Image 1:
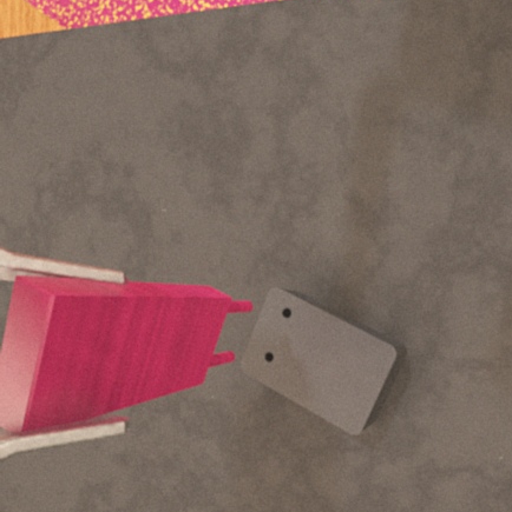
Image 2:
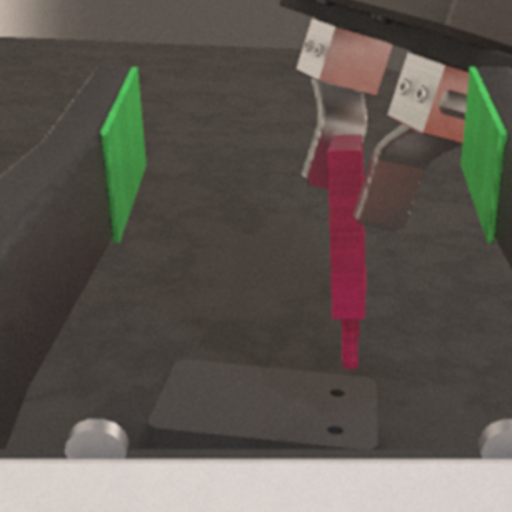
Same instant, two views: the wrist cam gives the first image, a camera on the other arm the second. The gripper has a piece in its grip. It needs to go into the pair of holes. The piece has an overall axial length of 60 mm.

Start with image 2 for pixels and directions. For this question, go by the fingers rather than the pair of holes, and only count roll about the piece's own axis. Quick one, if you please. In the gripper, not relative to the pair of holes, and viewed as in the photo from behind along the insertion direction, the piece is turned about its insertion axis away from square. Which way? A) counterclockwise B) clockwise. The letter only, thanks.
B

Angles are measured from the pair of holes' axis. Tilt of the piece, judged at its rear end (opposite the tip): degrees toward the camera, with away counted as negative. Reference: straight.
-3°

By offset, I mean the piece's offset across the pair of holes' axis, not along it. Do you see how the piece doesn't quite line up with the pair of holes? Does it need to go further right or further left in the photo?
It needs to go further left.

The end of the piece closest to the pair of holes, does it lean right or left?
It leans right.

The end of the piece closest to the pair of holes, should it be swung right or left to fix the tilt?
It should be swung left.
